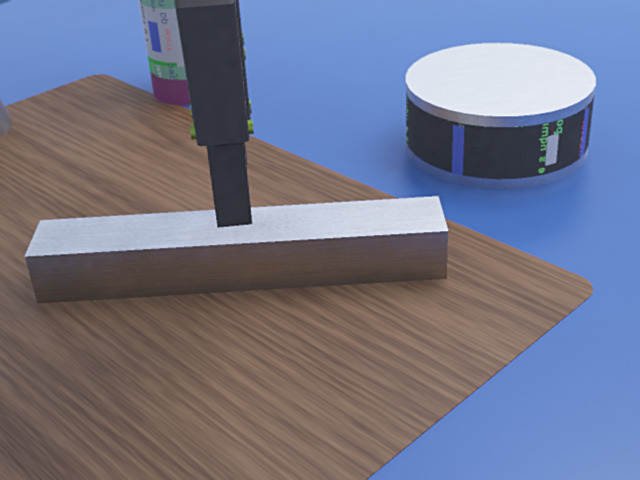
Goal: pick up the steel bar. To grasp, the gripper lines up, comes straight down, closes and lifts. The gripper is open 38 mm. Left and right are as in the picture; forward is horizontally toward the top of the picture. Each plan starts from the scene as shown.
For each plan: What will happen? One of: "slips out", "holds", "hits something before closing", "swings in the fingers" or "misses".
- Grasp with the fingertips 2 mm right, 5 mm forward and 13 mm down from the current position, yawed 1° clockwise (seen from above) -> misses
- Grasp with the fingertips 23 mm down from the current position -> holds
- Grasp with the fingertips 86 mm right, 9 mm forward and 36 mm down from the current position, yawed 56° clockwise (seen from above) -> hits something before closing
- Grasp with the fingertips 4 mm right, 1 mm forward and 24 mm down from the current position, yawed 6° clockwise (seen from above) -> holds
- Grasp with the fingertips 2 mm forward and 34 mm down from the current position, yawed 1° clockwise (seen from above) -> holds
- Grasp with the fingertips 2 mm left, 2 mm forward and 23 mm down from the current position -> holds
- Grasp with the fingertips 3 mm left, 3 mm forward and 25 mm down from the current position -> holds
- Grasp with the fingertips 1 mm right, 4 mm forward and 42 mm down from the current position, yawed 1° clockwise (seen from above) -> hits something before closing
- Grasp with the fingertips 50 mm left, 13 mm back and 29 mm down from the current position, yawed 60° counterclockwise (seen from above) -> hits something before closing
